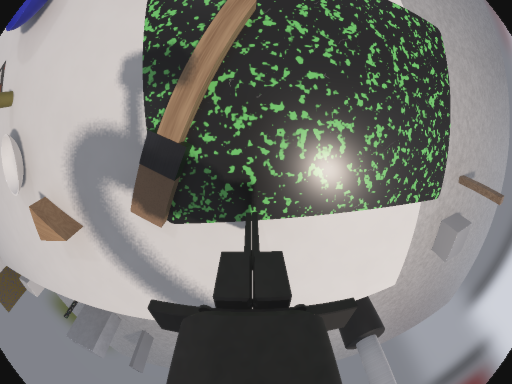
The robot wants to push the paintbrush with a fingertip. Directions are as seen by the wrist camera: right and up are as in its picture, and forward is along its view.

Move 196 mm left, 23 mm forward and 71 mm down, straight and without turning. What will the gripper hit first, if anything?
Nothing

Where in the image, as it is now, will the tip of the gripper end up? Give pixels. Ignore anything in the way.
(99, 267)

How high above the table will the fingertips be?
9 mm
